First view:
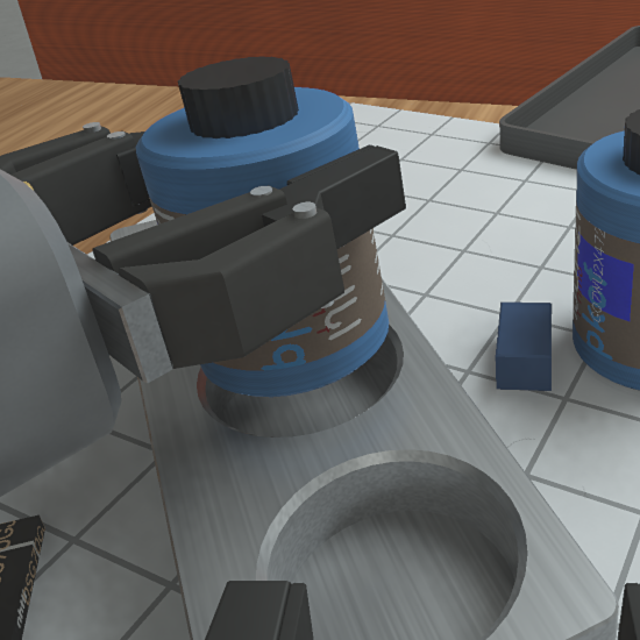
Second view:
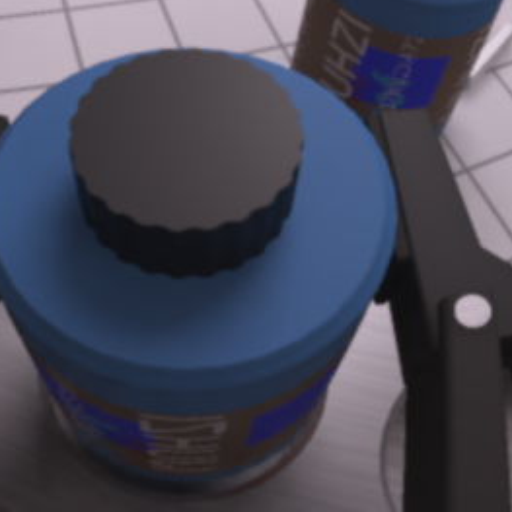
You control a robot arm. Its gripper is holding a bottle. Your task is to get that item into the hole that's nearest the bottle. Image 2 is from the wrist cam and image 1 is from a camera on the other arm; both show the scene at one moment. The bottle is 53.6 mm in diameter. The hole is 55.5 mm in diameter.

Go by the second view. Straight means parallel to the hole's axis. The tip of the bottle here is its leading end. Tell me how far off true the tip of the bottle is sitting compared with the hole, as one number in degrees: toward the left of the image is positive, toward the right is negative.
-4°
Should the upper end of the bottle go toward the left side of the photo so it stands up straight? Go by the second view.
No
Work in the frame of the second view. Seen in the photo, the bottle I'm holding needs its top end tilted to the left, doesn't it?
No
